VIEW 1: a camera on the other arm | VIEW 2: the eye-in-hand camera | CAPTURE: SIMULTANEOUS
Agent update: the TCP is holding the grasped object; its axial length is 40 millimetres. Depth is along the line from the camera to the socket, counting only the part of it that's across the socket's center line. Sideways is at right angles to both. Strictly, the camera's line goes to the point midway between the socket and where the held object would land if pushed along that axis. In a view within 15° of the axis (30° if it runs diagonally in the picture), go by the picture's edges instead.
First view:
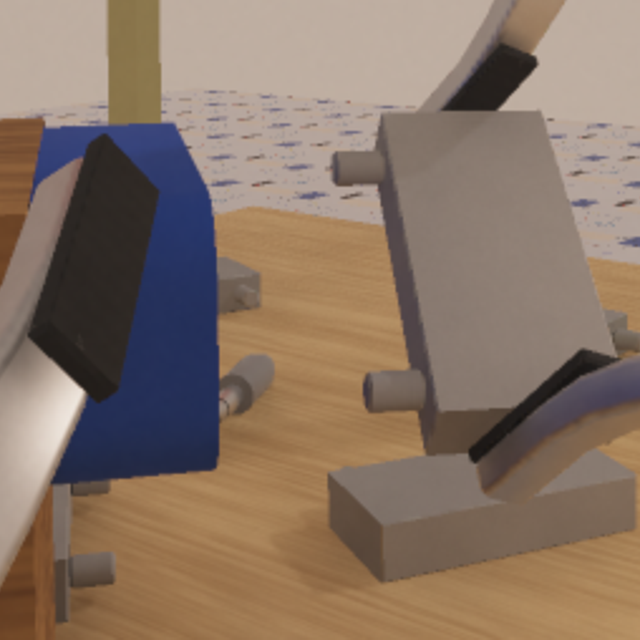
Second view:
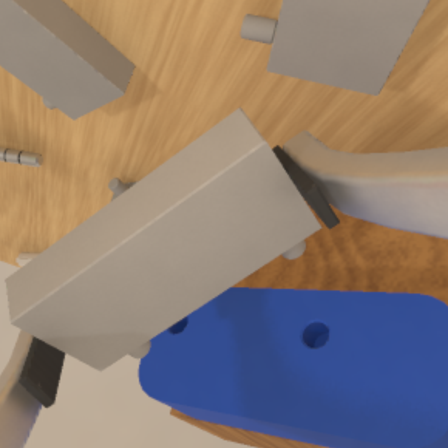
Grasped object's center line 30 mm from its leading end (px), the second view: x=149, y=241
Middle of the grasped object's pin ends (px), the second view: x=215, y=300
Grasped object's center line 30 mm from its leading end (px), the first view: x=519, y=266
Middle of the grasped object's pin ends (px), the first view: x=348, y=272

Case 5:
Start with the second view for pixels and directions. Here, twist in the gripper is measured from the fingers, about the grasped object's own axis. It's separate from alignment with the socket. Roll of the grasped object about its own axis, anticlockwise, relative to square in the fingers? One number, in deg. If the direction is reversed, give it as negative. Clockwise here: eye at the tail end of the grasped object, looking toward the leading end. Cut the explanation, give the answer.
0
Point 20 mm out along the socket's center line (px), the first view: x=302, y=278
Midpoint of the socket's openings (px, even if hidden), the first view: x=185, y=286
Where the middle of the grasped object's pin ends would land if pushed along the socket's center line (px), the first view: x=188, y=282
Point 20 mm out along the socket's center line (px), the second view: x=205, y=300

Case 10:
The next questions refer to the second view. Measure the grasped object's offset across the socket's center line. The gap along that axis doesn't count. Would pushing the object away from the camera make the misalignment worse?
No
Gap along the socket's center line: 26.6 mm
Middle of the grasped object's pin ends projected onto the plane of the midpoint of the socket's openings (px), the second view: x=261, y=337

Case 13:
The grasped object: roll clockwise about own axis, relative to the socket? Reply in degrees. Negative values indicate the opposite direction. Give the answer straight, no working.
-39

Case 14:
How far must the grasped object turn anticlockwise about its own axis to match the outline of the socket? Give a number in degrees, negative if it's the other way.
-39

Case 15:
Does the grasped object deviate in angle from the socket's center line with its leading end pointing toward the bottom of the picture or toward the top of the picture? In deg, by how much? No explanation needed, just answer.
Down, 2°

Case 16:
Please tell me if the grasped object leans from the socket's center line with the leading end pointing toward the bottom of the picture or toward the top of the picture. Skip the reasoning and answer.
Down
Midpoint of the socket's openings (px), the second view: x=240, y=327

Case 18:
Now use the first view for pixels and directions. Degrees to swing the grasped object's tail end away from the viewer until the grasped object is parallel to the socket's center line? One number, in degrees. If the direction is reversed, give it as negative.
1
